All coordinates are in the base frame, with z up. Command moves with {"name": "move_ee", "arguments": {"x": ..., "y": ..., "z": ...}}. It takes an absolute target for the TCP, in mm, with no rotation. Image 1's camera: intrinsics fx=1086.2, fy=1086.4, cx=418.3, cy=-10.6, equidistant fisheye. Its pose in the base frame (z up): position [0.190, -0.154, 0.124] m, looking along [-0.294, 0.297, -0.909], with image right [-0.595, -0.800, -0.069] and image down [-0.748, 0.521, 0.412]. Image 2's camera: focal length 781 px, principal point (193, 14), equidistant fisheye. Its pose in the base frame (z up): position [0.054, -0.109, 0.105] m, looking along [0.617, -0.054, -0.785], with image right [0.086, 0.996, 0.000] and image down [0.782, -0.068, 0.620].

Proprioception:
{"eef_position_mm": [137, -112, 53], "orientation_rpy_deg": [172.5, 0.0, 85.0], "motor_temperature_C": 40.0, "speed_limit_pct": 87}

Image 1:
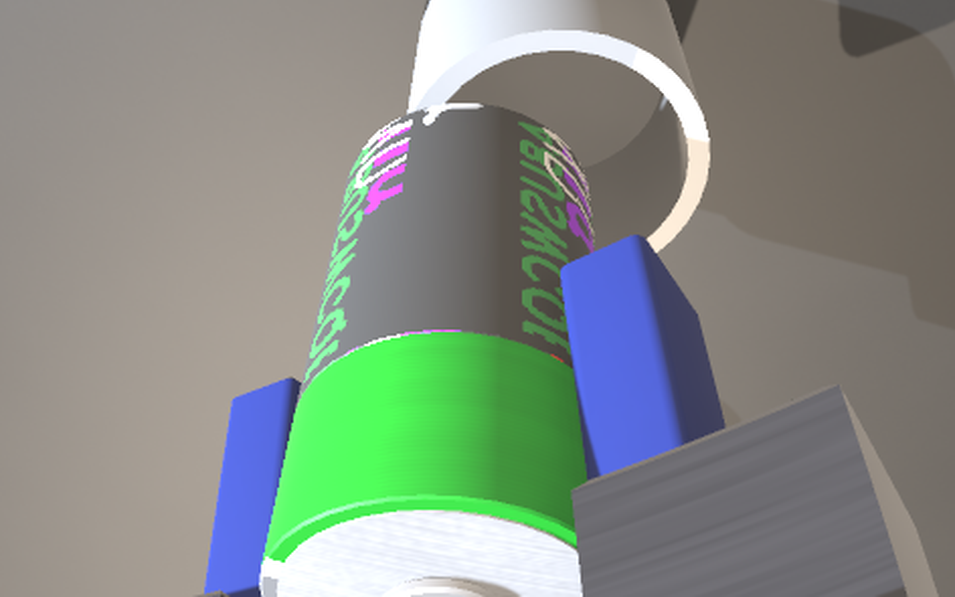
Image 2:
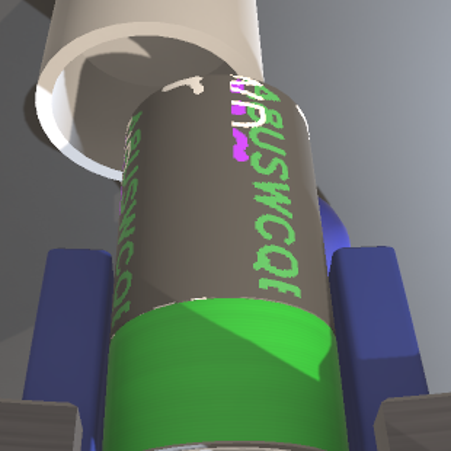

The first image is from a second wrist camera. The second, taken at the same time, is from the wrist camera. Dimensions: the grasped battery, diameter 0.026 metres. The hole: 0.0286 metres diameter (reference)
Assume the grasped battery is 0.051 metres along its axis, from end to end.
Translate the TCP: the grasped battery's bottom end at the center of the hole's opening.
{"name": "move_ee", "arguments": {"x": 134, "y": -121, "z": 50}}
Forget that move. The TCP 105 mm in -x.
{"name": "move_ee", "arguments": {"x": 32, "y": -112, "z": 53}}
